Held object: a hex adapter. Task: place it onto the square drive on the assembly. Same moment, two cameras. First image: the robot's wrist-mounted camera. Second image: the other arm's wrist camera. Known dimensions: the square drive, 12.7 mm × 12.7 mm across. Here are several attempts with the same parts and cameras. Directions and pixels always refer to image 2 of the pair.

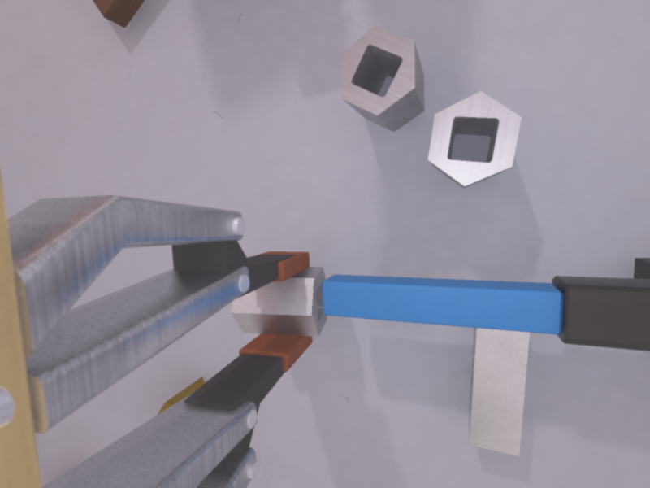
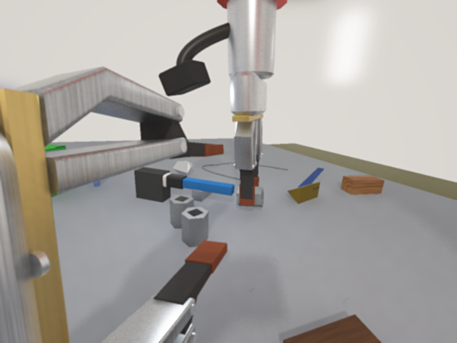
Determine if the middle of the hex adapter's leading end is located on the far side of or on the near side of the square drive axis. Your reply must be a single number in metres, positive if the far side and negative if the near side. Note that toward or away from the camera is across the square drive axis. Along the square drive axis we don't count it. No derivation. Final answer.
0.0095
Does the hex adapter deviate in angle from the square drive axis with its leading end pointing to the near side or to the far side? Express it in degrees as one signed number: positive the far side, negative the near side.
3
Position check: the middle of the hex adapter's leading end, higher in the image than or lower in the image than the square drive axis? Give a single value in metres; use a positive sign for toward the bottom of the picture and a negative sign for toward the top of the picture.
0.0070
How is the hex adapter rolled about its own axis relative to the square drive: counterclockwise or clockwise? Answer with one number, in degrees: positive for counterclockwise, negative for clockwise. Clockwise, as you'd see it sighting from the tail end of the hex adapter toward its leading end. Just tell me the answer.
-7
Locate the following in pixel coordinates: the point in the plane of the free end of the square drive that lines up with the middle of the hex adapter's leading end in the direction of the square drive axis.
[234, 195]

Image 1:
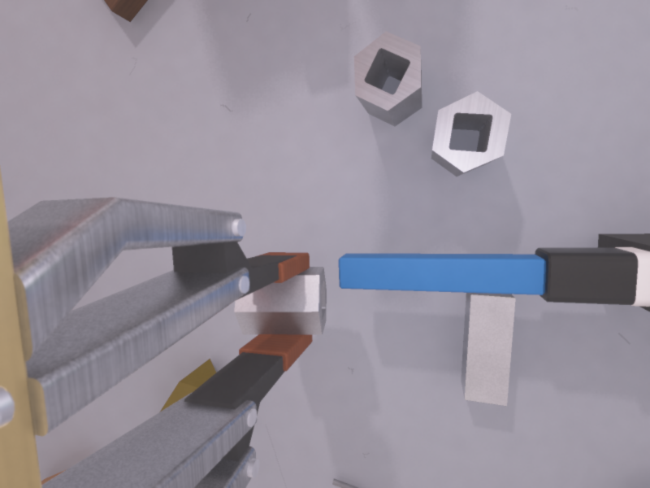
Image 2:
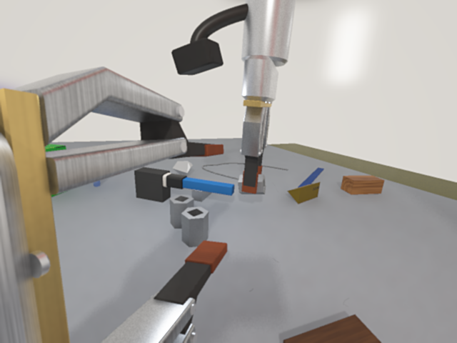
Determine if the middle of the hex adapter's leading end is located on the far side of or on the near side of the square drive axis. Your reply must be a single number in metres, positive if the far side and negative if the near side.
0.0088
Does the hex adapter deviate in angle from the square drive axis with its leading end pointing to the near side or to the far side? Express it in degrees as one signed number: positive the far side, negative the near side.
4
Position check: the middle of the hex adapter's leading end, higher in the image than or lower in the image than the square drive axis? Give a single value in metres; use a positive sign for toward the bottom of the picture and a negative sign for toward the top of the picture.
-0.0087
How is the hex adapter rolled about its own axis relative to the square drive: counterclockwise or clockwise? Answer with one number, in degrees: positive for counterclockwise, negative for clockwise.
-2
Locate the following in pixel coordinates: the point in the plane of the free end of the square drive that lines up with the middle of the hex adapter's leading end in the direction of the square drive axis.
[235, 183]
